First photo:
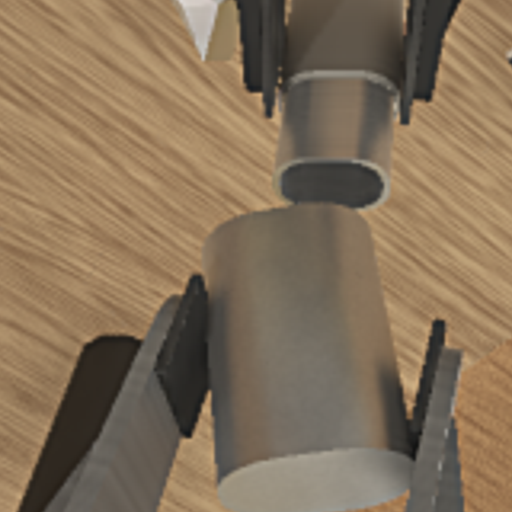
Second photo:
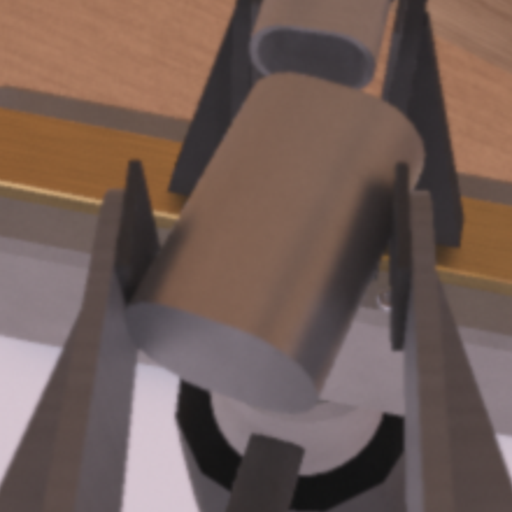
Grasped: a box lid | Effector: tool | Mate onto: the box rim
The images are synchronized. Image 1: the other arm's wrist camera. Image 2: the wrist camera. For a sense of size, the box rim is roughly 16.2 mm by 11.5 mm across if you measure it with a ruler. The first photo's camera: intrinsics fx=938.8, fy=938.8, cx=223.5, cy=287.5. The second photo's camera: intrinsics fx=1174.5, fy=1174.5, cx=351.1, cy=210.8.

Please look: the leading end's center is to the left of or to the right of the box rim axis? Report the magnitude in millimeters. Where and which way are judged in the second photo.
Right, 5 mm
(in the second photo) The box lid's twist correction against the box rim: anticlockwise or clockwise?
The twist correction is clockwise.
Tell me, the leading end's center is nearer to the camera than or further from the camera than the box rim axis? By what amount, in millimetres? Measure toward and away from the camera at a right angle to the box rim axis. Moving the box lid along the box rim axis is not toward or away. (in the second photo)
Nearer, 1 mm
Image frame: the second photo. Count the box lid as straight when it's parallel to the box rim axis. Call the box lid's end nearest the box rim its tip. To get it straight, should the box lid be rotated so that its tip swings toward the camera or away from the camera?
Away from the camera
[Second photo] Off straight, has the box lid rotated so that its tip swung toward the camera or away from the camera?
Toward the camera
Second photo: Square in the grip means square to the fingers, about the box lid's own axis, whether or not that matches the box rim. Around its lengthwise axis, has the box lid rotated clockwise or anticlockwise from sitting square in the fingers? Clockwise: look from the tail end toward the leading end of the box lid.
Anticlockwise
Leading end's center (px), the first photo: (286, 247)
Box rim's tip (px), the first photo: (330, 186)
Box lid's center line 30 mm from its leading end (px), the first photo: (313, 457)
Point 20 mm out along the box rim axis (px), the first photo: (319, 309)
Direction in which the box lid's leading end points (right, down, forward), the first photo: [-0.07, -0.82, 0.57]
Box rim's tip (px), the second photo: (312, 59)
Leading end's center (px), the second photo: (337, 129)
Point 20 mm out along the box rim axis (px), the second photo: (279, 186)
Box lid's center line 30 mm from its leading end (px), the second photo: (232, 333)
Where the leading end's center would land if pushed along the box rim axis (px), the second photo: (352, 65)
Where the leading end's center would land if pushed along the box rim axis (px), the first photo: (293, 186)
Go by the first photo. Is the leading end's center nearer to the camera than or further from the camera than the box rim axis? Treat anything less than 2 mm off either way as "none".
none
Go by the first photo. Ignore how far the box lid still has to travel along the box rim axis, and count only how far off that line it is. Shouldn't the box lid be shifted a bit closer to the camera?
Yes
